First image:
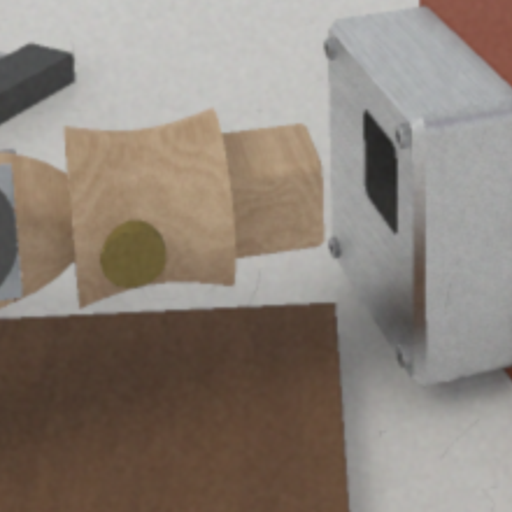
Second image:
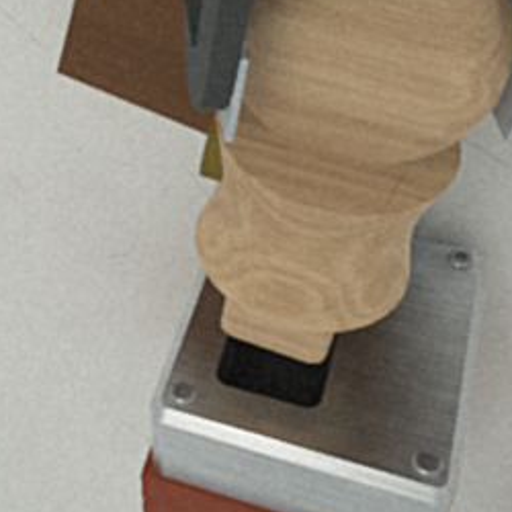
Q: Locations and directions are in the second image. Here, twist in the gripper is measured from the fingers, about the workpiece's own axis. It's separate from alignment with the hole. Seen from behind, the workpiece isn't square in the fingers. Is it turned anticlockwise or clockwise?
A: clockwise
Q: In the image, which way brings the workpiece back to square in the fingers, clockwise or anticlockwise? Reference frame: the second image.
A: anticlockwise
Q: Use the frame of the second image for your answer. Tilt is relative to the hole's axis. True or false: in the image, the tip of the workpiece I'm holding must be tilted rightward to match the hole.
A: True
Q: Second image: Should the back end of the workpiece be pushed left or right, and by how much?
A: Left, 6°
